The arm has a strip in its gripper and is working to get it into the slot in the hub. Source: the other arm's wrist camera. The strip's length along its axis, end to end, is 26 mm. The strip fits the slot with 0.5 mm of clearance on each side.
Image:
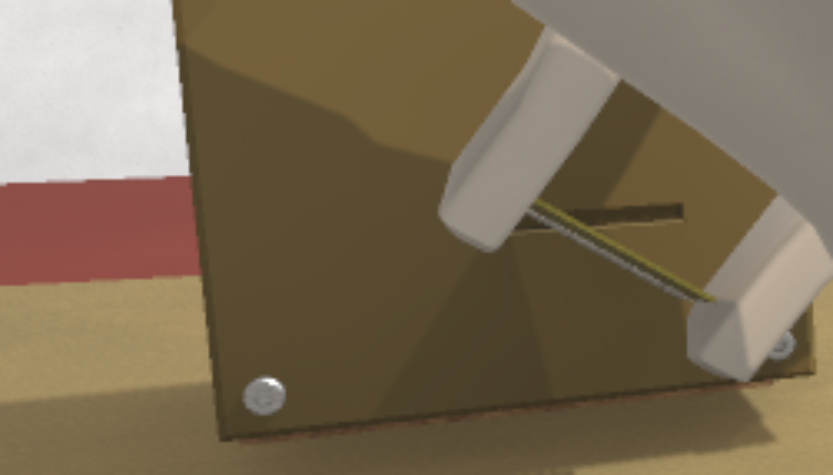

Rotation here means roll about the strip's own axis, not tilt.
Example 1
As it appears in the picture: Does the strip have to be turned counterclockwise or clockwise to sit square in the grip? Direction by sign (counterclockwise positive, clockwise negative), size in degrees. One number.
1
